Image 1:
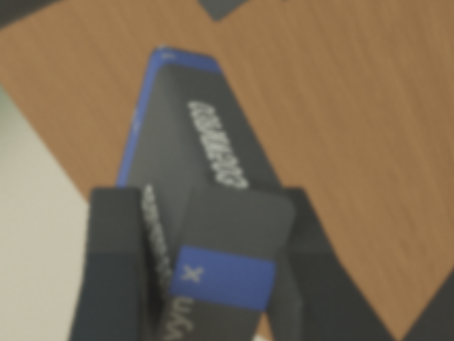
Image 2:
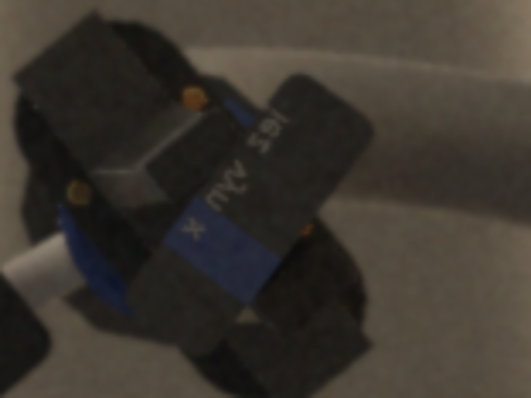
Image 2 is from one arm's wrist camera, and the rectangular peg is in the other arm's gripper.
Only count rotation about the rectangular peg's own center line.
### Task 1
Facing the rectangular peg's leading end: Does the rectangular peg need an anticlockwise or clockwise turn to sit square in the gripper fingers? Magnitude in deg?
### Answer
14.0° clockwise
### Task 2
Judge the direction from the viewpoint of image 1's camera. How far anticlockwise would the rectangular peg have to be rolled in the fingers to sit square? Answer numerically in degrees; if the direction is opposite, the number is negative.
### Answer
14.0
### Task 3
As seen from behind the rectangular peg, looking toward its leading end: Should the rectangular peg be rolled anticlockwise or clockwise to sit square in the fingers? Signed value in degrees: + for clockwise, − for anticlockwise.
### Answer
-14.0
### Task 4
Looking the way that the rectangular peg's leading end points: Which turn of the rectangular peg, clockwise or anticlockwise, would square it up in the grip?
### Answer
Anticlockwise
